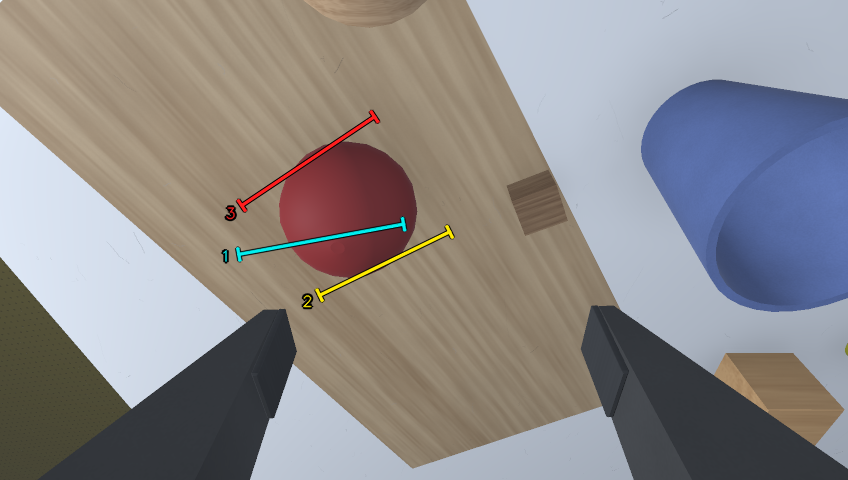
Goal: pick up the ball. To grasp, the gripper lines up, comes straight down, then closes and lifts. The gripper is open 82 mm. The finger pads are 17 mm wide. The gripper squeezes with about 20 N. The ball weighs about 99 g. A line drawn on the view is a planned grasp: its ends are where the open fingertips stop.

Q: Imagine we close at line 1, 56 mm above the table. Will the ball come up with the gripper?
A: No
